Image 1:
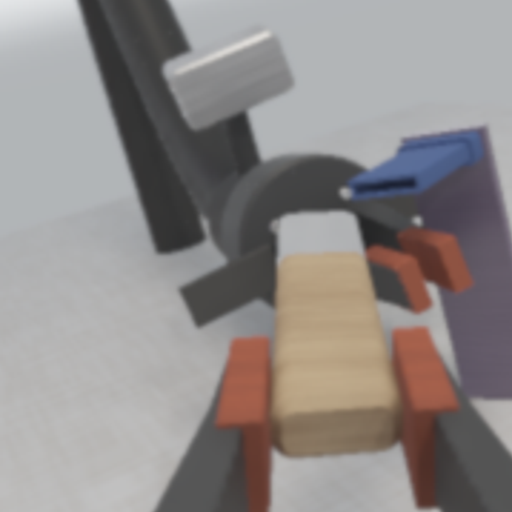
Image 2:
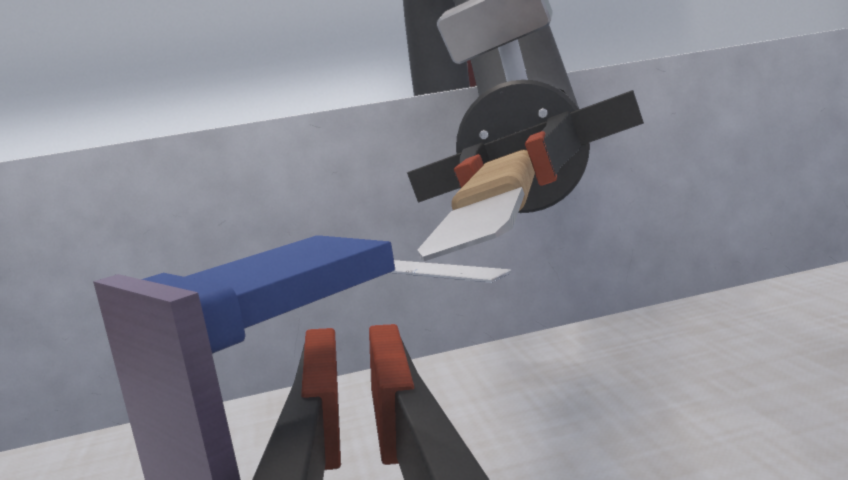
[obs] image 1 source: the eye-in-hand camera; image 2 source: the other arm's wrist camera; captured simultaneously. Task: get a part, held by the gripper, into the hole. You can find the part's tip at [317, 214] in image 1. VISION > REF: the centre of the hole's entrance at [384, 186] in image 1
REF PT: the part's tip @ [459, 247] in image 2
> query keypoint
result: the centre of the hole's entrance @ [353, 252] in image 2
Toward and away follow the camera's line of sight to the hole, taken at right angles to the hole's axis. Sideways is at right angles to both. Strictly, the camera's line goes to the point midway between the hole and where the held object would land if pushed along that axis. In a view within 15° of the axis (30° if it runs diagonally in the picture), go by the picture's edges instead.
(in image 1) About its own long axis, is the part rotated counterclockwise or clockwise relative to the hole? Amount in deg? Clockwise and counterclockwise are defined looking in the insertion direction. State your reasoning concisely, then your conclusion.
Across its leading end, its midline runs from [289, 216] to [344, 213]
Matched to the hole, that would run from [290, 221] to [343, 207]
So it's rolled about 13° clockwise
Answer: 13° clockwise

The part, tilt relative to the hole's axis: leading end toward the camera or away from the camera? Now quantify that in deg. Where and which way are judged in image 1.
33° away

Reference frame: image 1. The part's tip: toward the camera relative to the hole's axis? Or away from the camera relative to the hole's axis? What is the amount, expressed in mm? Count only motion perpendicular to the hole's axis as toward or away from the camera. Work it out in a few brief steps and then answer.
Image 1: leading end at [317, 214], hole at [384, 186]
Image 2: leading end at [459, 247], hole at [353, 252]
Let g be the gap along the axis, d the offset away from image 1's camera, and s the offset downward in image 1
s ≈ -3.3 mm
In image 1 it looks 22.9 mm out along the axis: 0.57 g + 0.82 d + 0.01 s = 22.9
In image 2 it looks 22.5 mm out along the axis: 0.81 g + 0.47 d - 0.34 s = 22.5
Solving: g = 17.0 mm, d = 16.1 mm
Answer: 16.1 mm away
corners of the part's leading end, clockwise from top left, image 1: [289, 214], [344, 211], [344, 215], [289, 217]
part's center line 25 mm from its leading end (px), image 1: [319, 235]
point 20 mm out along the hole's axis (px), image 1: [352, 206]
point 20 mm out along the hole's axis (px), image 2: [417, 229]
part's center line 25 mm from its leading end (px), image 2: [473, 225]
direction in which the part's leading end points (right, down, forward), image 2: [-0.19, 0.21, -0.96]
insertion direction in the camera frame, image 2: [-0.71, 0.26, -0.66]
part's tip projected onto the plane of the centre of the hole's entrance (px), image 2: [404, 268]
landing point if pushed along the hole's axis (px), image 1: [344, 198]

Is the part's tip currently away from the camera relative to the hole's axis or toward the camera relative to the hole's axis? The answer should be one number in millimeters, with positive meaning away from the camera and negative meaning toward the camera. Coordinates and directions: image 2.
-15.0
